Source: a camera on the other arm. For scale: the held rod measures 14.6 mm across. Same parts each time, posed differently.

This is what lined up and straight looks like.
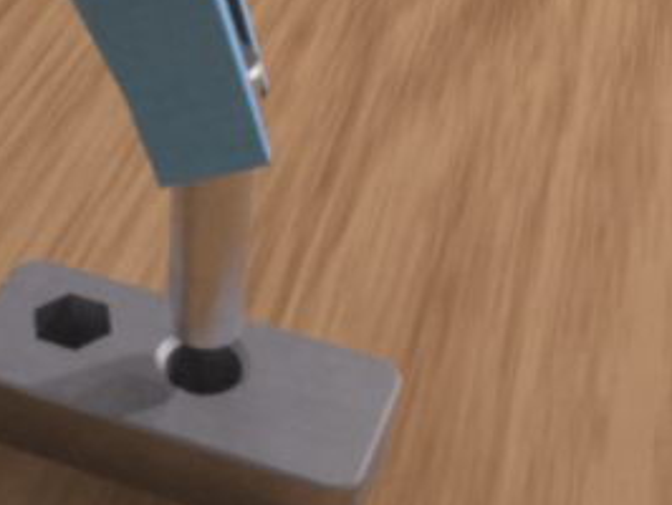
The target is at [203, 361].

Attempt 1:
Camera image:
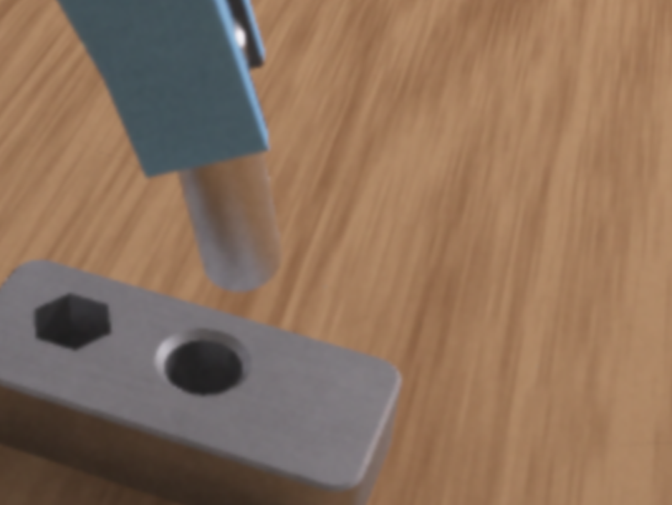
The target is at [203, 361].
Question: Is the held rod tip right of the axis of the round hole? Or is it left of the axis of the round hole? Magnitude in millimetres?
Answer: right, 6 mm
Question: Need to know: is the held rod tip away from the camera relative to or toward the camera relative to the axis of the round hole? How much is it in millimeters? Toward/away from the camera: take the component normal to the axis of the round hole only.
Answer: toward, 2 mm
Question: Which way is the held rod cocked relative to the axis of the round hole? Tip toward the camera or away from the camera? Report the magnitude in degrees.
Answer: away, 18°
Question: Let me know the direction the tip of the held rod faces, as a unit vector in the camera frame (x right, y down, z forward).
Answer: [0.13, 0.57, 0.81]

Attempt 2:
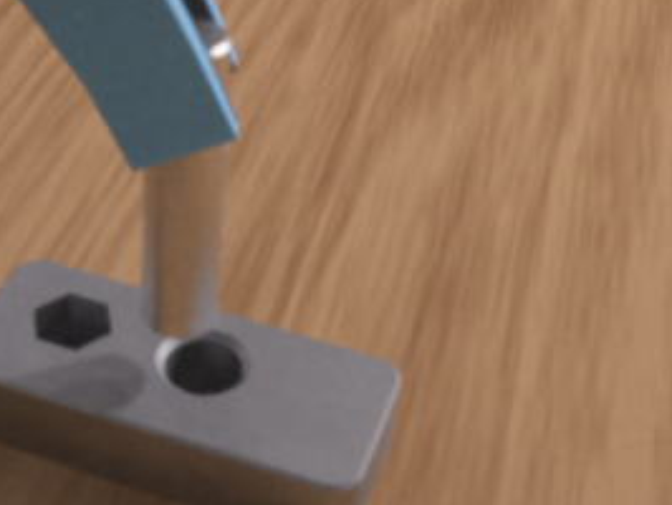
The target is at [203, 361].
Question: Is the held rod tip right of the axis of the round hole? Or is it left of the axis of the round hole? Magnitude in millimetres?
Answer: left, 5 mm
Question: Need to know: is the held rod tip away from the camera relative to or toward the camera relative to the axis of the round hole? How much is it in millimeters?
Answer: 0 mm
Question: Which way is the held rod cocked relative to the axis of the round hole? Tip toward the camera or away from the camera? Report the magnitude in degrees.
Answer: toward, 4°
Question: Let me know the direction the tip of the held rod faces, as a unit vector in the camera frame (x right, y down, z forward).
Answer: [-0.04, 0.83, 0.55]

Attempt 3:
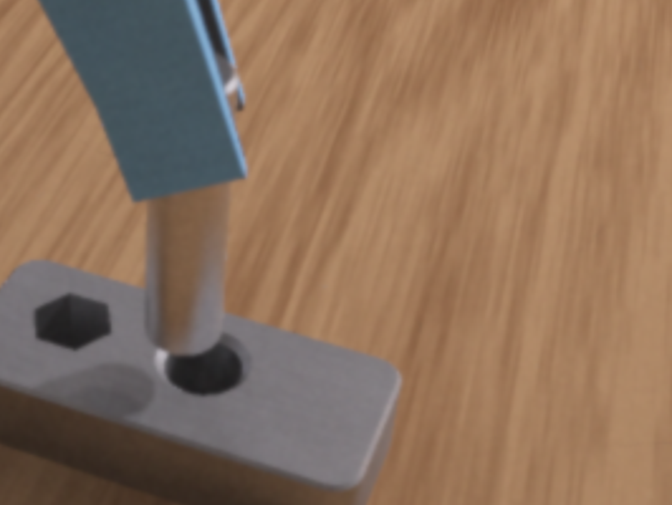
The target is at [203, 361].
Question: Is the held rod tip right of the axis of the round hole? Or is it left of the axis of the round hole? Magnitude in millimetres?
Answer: left, 4 mm
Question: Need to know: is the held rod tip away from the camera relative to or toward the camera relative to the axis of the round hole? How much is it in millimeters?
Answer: toward, 2 mm
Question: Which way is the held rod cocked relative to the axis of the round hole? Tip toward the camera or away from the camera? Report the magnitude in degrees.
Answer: away, 3°
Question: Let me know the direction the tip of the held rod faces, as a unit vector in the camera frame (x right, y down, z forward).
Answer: [-0.05, 0.76, 0.65]

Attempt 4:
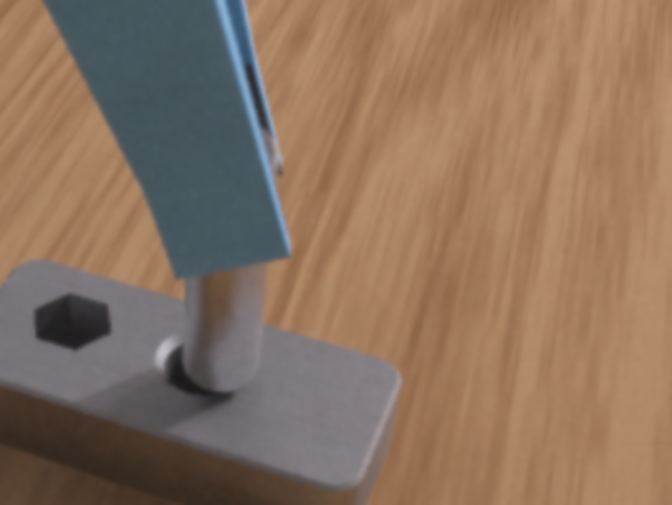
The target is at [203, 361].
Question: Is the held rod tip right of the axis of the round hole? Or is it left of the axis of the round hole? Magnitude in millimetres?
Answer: right, 3 mm
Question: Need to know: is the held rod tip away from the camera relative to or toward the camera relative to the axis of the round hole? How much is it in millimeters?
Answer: toward, 3 mm
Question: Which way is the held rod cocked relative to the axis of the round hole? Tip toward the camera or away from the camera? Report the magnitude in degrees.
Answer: away, 12°
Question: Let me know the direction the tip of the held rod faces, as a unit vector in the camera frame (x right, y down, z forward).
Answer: [-0.04, 0.65, 0.76]

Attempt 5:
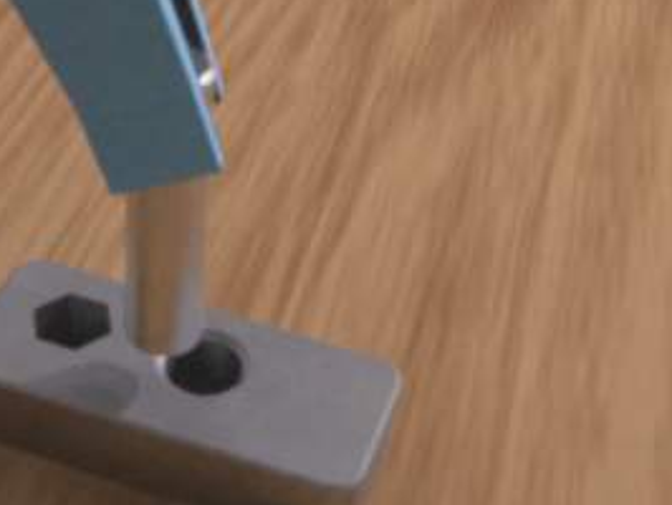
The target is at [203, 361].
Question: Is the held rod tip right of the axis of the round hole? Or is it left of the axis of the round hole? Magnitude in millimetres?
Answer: left, 8 mm
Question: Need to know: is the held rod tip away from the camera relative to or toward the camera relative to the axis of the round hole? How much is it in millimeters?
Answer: toward, 3 mm
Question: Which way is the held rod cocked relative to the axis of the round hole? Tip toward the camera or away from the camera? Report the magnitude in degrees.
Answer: 0°
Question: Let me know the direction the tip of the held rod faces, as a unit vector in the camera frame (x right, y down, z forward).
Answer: [-0.05, 0.79, 0.61]

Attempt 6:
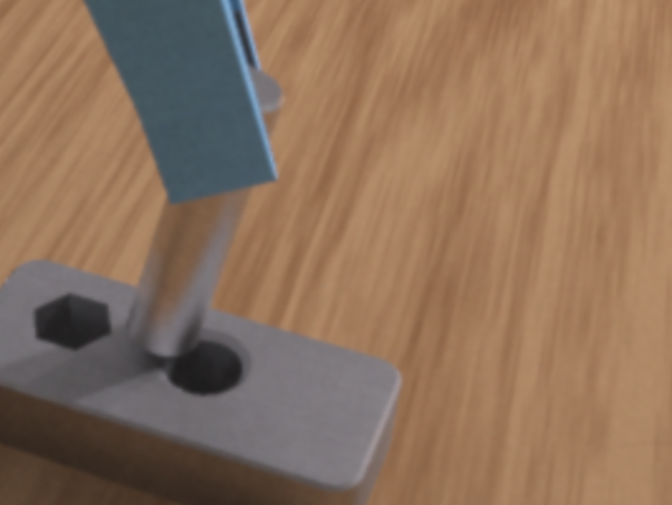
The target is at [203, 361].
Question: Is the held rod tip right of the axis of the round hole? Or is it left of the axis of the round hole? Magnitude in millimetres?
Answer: left, 8 mm
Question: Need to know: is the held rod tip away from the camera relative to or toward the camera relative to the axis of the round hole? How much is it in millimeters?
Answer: away, 6 mm
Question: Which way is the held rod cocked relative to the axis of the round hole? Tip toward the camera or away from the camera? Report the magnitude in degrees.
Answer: toward, 1°
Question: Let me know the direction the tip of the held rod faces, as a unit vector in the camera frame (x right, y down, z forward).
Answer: [-0.27, 0.77, 0.57]

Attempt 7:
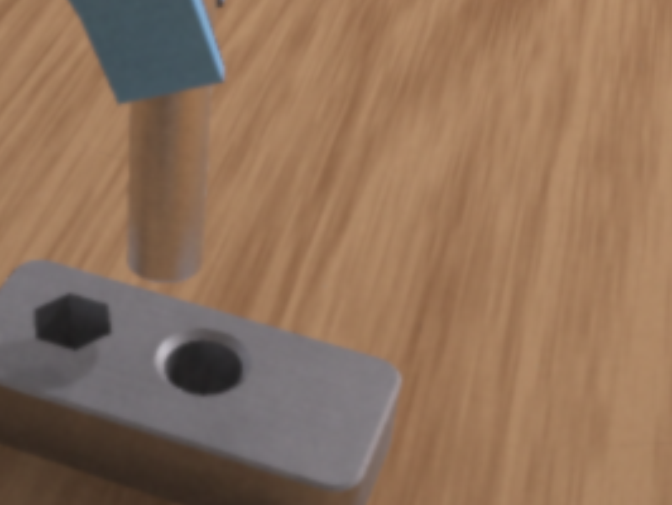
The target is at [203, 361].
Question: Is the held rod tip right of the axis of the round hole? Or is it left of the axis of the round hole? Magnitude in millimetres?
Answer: left, 8 mm
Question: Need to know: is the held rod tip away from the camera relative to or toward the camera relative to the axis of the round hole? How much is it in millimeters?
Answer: away, 9 mm
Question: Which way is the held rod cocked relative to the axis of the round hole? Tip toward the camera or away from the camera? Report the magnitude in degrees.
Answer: toward, 9°
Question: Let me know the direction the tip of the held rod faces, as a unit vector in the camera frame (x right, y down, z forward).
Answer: [-0.05, 0.87, 0.48]
